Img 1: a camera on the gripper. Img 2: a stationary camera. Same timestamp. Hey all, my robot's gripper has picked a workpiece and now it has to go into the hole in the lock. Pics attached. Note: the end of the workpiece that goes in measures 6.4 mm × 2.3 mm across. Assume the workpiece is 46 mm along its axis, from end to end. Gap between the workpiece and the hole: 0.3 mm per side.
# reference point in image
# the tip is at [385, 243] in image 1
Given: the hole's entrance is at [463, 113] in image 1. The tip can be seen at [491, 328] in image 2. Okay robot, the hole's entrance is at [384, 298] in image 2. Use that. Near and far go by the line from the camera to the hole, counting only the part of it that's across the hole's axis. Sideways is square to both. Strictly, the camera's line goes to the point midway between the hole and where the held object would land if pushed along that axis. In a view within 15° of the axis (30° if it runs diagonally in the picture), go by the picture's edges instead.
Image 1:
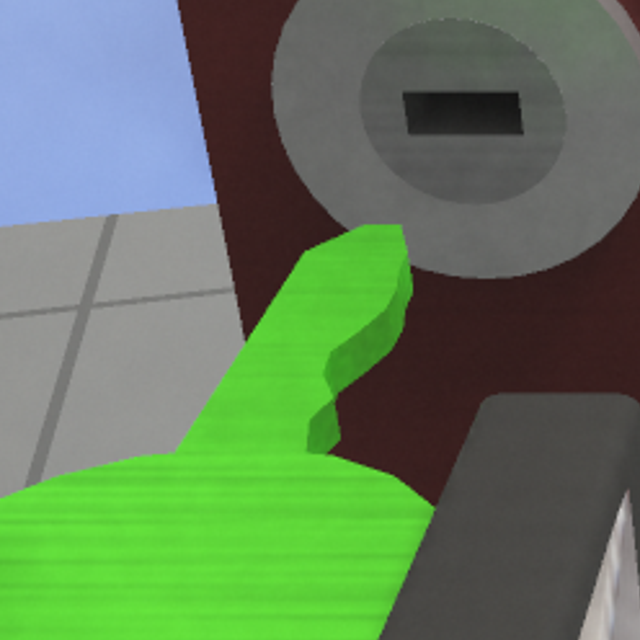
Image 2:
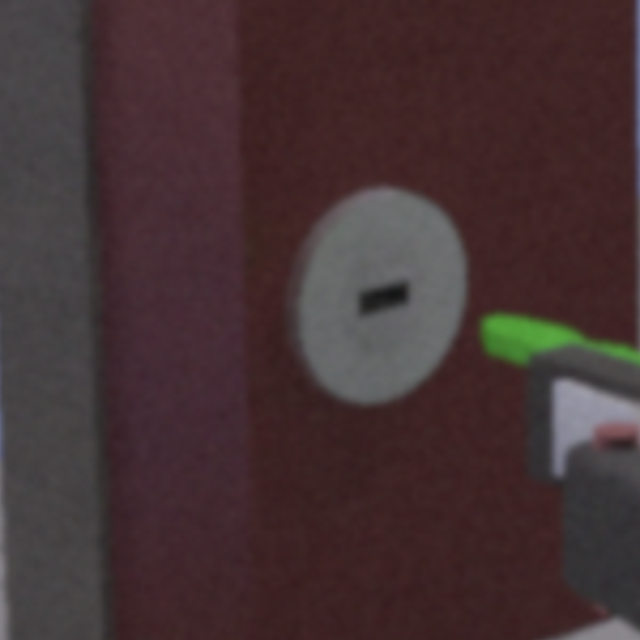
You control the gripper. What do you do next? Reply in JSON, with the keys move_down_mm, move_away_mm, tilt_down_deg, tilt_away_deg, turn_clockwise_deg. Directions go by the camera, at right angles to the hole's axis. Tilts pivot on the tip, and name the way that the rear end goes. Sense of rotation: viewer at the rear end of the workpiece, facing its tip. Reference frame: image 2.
{"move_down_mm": 0.2, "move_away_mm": 0.0, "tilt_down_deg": 0, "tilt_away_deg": 0, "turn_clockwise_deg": 0}
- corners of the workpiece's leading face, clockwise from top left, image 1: [364, 224], [400, 224], [406, 262], [370, 262]
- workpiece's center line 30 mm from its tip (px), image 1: [183, 591]
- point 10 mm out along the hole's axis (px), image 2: [446, 317]
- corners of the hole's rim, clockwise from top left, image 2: [358, 291], [409, 278], [409, 304], [358, 317]
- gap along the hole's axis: 17.0 mm
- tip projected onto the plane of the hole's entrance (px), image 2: [384, 296]
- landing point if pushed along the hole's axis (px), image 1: [463, 110]
